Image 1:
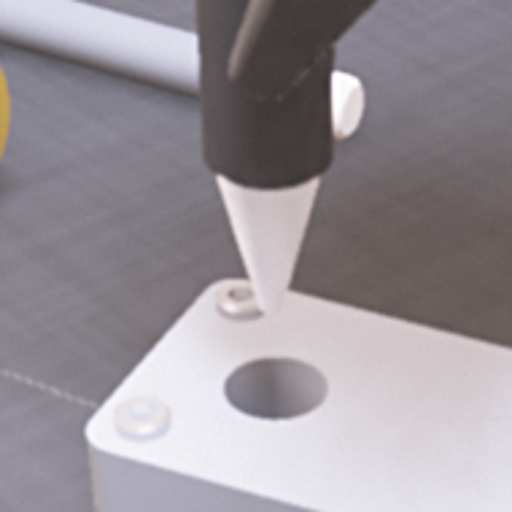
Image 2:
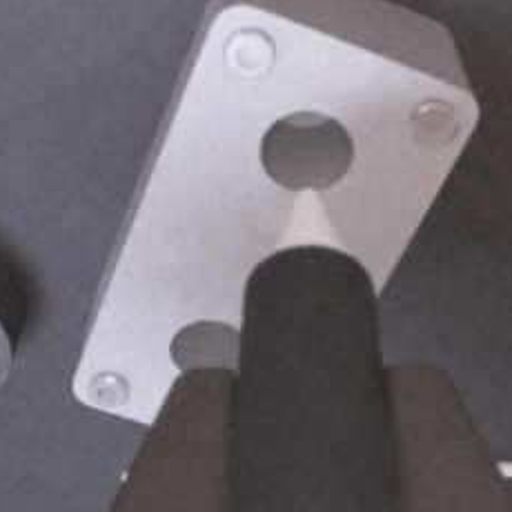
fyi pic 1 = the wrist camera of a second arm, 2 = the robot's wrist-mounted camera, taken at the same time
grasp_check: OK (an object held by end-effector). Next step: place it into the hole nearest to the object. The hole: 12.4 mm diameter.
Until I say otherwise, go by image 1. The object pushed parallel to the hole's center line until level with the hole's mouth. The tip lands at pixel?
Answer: (272, 387)

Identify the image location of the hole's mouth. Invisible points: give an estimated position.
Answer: (275, 388)

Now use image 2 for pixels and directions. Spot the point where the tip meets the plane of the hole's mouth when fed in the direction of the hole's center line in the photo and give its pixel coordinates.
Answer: (306, 149)

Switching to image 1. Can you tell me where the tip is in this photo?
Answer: (271, 307)

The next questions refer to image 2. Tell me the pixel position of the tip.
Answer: (307, 196)

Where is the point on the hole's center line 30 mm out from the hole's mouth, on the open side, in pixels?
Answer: (310, 291)

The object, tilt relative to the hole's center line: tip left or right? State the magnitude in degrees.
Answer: 0°

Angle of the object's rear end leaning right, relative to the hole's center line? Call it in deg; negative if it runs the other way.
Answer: 0

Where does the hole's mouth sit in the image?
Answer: (306, 152)

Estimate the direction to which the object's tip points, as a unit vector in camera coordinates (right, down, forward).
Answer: [-0.01, -0.53, 0.85]

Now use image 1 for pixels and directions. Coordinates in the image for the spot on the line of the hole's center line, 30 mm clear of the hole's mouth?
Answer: (272, 167)

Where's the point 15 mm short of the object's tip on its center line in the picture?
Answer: (269, 195)

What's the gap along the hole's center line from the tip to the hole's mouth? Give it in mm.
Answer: 11.6 mm

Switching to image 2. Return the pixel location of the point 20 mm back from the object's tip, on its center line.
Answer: (309, 297)
